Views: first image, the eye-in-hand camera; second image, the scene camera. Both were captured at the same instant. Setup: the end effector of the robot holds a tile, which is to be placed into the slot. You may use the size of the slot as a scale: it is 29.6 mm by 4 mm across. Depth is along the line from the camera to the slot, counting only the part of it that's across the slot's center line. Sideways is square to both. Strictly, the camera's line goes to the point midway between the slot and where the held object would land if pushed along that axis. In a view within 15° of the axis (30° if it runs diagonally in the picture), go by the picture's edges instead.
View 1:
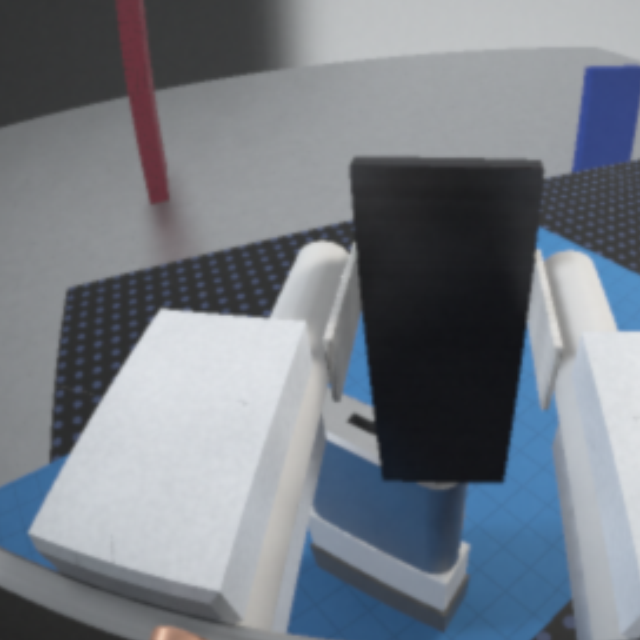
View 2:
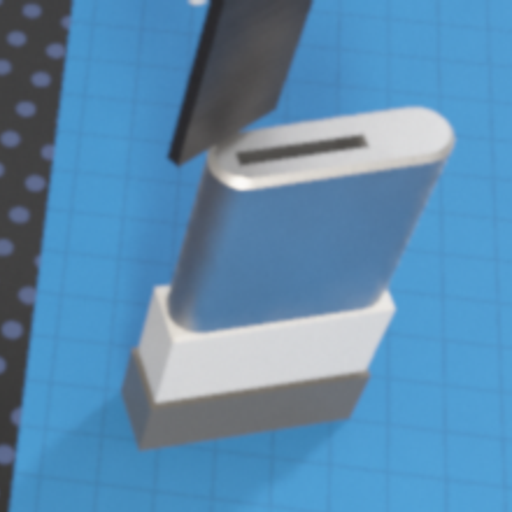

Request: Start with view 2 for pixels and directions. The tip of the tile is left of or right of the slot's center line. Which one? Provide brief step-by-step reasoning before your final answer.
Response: Tip at [221, 134], slot at [302, 149]
Gap along the axis ≈ 1.8 mm
Pushed straight in, it lands at [220, 139]
Its miss has a component of 81.4 px left
Scale that way ≈ 4.58 px/mm
Offset = 81.4 / 4.58 = 17.8 mm
Final answer: Left

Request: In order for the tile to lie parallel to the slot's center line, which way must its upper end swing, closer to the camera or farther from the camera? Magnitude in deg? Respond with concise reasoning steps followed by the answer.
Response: If it were straight, the tile would be seen about 44° from end-on
It's seen about 45° from end-on
Its upper end leans 45 - 44 = 1° farther from the camera, so its tip points closer to the camera
Final answer: Closer, 1°

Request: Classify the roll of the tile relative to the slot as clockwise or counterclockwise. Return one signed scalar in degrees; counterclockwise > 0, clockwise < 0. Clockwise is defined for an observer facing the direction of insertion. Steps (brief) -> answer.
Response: Across its tip, its midline runs from [216, 128] to [227, 139]
Matched to the slot, that would run from [219, 127] to [224, 140]
So it's rolled about 26° counterclockwise
Final answer: 26

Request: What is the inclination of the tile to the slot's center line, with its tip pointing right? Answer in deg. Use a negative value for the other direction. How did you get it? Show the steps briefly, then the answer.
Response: Tip at [221, 134]
30 mm back along its center line: [253, 31]
If it were straight, that would be at [250, 32]
The difference has a component of 2.2 px right
At about 4.93 px/mm, that's 2.2 / 4.93 = 0.4 mm
Its upper end leans asin(0.4 / 30) = 1° that way, so its tip points left
Final answer: -1
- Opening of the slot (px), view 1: [396, 438]
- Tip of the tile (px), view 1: [443, 477]
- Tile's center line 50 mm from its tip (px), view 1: [445, 320]
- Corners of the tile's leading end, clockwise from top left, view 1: [383, 469], [503, 471], [503, 484], [382, 481]
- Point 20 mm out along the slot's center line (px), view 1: [393, 387]
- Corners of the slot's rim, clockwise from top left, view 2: [234, 152], [363, 133], [369, 147], [239, 166]
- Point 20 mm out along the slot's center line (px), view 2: [325, 84]
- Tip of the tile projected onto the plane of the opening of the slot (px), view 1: [443, 481]

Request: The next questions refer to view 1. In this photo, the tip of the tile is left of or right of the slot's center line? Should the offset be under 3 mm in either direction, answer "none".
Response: Right
